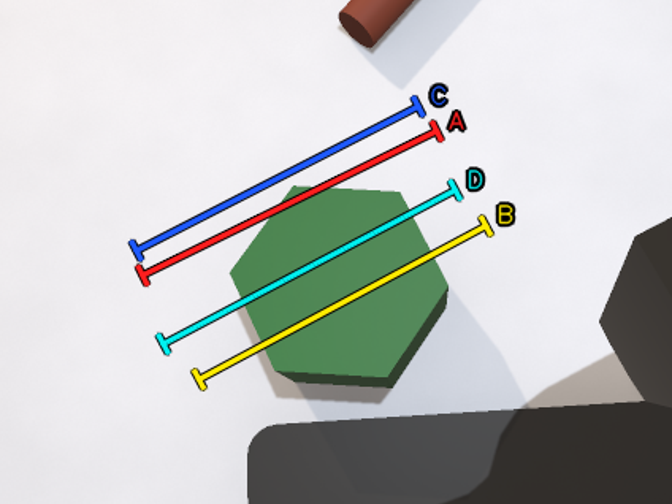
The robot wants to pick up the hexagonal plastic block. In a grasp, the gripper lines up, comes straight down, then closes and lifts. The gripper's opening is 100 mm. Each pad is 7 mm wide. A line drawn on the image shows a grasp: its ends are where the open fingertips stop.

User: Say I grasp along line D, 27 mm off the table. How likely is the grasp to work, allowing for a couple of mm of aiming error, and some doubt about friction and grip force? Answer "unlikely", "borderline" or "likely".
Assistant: likely
